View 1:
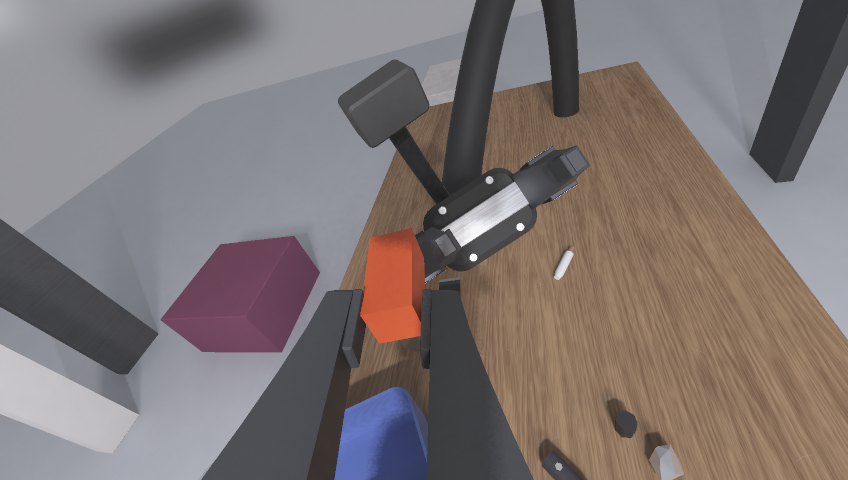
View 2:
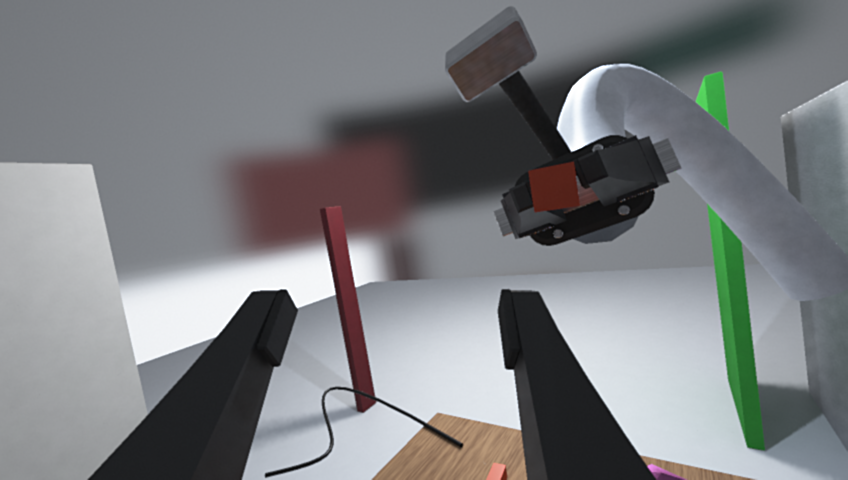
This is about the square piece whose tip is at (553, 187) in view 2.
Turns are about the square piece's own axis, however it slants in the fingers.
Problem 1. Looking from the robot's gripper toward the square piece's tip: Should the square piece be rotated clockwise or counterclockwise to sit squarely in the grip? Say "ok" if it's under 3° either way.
Clockwise
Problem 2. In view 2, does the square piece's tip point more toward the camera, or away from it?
Toward
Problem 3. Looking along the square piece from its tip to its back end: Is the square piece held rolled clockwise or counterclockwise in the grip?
Clockwise
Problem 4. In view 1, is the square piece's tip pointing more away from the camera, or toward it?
Away
